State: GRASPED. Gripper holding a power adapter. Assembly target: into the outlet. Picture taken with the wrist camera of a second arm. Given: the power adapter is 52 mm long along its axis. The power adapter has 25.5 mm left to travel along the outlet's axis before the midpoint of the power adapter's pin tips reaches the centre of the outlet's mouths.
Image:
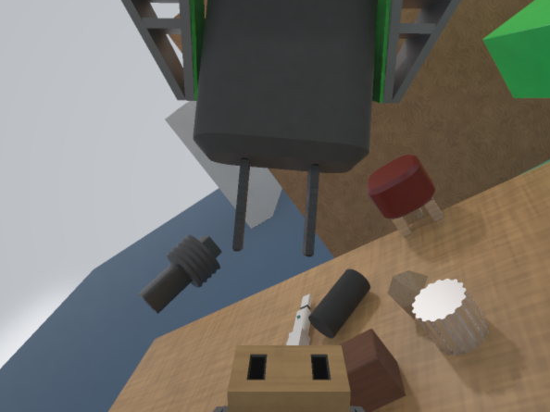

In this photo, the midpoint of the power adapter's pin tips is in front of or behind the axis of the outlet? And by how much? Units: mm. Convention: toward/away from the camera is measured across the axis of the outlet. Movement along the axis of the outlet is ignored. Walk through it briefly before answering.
Leading end at (272, 253), outlet at (288, 366)
Gap along the axis ≈ 25.5 mm
Pushed straight in, it lands at (273, 376)
Its miss has a component of 10.0 px toward the viewer
Scale that way ≈ 3.21 px/mm
Offset = 10.0 / 3.21 = 3.1 mm
=> 3.1 mm in front

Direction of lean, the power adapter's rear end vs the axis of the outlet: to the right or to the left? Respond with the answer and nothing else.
right

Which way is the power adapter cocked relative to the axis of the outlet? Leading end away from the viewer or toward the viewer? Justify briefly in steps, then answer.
If it were straight, the power adapter would be seen about 68° from end-on
It's seen about 89° from end-on
Its rear end leans 89 - 68 = 21° away from the viewer, so its leading end points toward the viewer
=> toward

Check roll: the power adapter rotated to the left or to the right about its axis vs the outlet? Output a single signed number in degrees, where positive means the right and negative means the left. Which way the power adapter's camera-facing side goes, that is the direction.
2

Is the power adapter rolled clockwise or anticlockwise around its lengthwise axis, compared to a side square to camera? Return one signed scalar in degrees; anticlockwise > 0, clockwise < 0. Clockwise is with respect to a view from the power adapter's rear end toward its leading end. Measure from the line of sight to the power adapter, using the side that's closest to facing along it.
1
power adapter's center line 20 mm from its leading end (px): (281, 145)
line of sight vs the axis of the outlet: 55°
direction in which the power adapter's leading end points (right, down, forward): [-0.08, 0.99, -0.12]
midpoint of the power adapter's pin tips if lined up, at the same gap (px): (288, 247)
